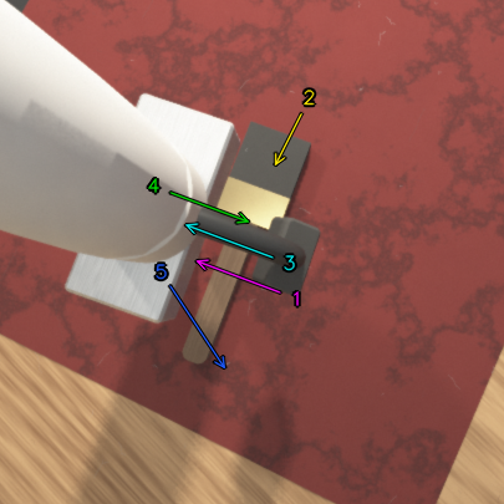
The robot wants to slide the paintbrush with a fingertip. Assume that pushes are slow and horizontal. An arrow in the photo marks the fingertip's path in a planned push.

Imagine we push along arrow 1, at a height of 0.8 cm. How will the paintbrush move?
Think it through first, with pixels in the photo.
The push goes from (280, 292) to (197, 261).
In the photo, it goes mostly left.
The center of mass is at (247, 221).
The push's line passes below the center of mass.
Pushing left, below the center of mass, turns it clockwise.
Answer: It slides, and turns clockwise by about 25° (seen from above).
